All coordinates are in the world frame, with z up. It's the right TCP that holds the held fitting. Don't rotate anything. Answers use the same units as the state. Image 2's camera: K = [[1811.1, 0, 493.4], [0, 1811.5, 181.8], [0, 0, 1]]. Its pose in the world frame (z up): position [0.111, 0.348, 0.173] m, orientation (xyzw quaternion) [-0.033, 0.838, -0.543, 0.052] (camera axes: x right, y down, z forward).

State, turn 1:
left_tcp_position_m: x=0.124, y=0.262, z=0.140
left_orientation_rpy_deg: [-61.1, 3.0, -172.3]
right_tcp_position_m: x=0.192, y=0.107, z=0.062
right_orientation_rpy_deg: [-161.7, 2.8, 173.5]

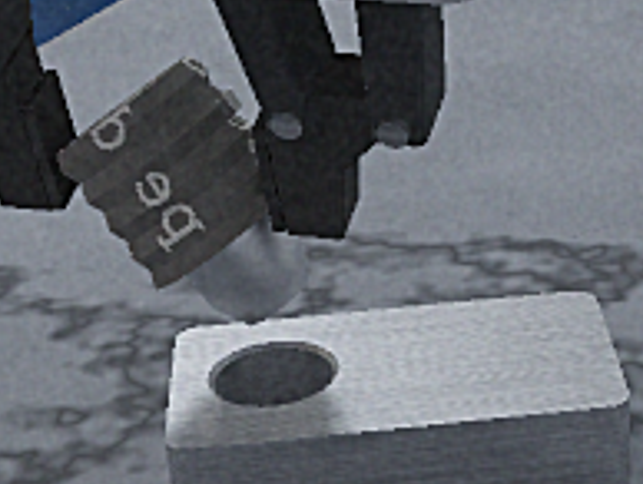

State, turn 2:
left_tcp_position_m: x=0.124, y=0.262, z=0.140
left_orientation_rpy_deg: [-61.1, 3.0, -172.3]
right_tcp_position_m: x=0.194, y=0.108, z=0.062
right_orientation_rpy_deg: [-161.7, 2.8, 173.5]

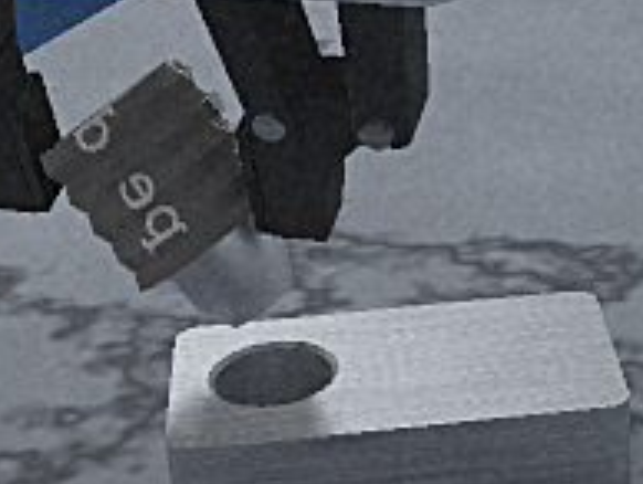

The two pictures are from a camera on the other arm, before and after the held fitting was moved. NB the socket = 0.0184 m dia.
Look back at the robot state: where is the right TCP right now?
x=0.194, y=0.108, z=0.062
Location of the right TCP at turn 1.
x=0.192, y=0.107, z=0.062
